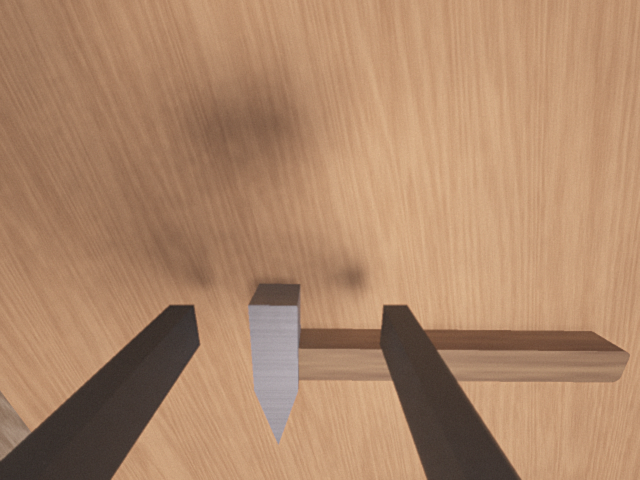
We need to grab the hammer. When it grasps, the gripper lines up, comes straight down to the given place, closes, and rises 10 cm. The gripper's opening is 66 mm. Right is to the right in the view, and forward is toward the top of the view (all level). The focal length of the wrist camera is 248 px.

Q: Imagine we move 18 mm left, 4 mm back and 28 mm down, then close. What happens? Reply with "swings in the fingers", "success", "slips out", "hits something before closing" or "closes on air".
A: success
